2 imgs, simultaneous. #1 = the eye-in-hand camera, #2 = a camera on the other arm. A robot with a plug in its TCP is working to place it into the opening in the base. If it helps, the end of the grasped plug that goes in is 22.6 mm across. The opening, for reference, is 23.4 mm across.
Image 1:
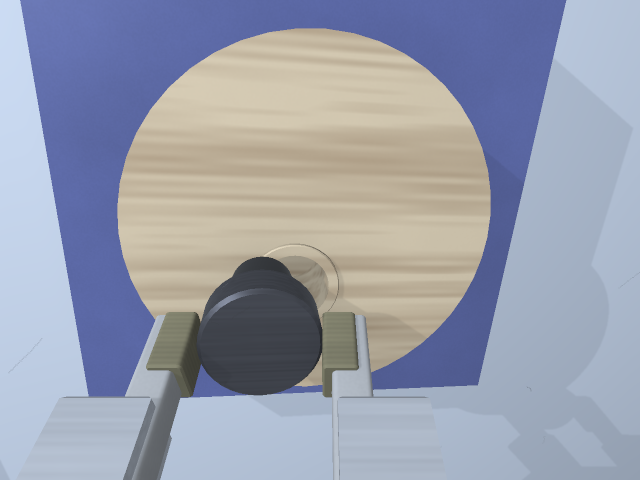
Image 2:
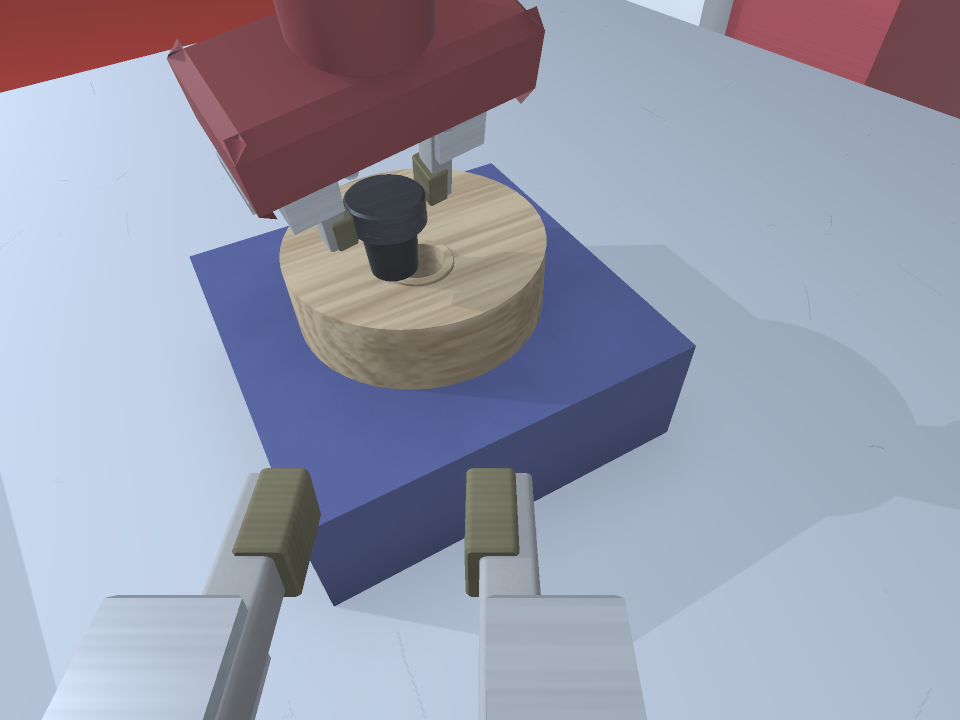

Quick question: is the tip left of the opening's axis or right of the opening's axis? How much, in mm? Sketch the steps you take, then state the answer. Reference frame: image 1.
Tip at x=262, y=284, opening at x=294, y=288
Gap along the axis ≈ 0.2 mm
Pushed straight in, it lands at x=262, y=284
Its miss has a component of 31.5 px left
Scale that way ≈ 3.04 px/mm
Offset = 31.5 / 3.04 = 10.4 mm
Answer: 10.4 mm left

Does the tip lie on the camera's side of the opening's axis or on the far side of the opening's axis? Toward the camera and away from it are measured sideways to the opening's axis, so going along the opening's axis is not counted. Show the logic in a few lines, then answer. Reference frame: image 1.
Image 1: tip at x=262, y=284, opening at x=294, y=288
Image 2: tip at x=394, y=266, opening at x=418, y=260
Let g be the gap along the axis, d the offset away from image 1's camera, and s the offset to the right in image 1
s ≈ -10.4 mm
In image 1 it looks -2.6 mm out along the axis: 0.45 g + 0.89 d + 0.07 s = -2.6
In image 2 it looks -1.4 mm out along the axis: 0.79 g - 0.55 d + 0.26 s = -1.4
Solving: g = 0.1 mm, d = -2.2 mm
Answer: camera's side

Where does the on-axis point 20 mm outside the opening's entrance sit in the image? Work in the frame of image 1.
x=298, y=319

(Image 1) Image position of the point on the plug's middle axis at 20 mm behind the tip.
x=261, y=316

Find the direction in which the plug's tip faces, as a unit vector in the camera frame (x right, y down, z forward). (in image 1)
[-0.14, -0.35, 0.93]

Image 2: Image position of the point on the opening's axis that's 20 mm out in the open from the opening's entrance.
x=413, y=221

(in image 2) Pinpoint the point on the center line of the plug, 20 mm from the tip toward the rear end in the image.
x=388, y=226

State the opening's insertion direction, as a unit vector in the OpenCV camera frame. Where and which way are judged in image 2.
[0.02, 0.67, 0.74]

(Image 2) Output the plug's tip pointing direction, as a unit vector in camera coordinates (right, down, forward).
[0.01, 0.68, 0.74]

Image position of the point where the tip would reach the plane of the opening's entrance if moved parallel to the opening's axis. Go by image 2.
x=394, y=266
